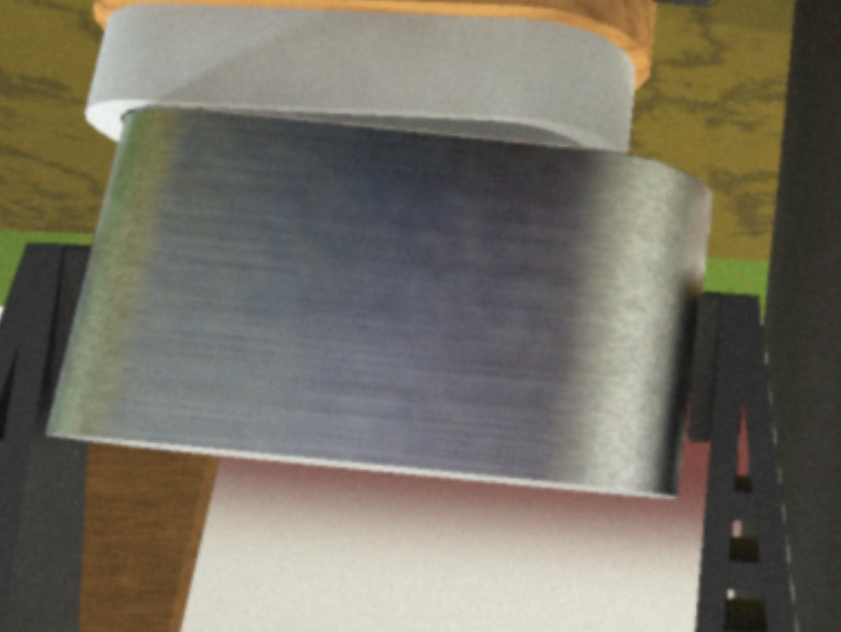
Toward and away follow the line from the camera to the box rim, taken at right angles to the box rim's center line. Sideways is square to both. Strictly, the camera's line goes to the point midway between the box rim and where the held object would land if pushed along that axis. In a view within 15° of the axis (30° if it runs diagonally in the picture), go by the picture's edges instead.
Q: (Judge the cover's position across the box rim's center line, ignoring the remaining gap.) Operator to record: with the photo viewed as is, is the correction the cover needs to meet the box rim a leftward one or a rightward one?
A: Leftward
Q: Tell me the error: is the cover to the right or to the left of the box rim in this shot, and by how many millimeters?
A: To the right, 7 millimeters
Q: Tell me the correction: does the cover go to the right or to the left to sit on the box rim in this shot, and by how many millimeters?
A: To the left, 7 millimeters
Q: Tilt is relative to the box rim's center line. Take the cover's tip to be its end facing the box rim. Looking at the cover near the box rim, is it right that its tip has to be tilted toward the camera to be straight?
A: No
